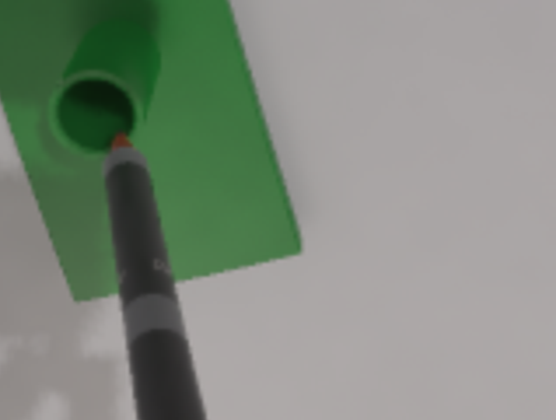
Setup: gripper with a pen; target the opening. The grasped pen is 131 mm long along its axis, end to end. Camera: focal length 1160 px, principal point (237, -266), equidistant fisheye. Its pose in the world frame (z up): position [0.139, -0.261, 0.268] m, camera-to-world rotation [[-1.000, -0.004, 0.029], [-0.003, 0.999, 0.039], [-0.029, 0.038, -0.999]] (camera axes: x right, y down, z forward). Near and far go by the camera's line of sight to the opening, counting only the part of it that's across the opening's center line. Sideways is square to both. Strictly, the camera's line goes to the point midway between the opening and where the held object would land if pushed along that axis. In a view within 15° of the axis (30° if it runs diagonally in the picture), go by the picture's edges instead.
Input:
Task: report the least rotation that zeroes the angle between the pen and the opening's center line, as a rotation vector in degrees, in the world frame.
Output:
[0, 11, 0]

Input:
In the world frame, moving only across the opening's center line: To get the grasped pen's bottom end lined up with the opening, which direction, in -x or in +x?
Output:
+x

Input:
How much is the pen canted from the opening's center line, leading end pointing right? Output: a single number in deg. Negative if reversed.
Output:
-10

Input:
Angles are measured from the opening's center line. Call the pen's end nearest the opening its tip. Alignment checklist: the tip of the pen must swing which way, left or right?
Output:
right

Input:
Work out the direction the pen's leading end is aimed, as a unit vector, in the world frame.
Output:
[0.19, 0.00, -0.98]

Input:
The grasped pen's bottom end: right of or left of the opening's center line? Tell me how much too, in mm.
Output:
6 mm right

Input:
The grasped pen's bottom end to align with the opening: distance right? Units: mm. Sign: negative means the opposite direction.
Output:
-6
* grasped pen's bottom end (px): (119, 131)
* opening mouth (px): (95, 116)
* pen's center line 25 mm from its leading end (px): (128, 182)
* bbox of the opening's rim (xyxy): [57, 80, 133, 151]
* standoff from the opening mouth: 6 mm
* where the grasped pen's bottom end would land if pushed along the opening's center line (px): (123, 120)
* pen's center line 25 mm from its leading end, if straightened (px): (101, 182)
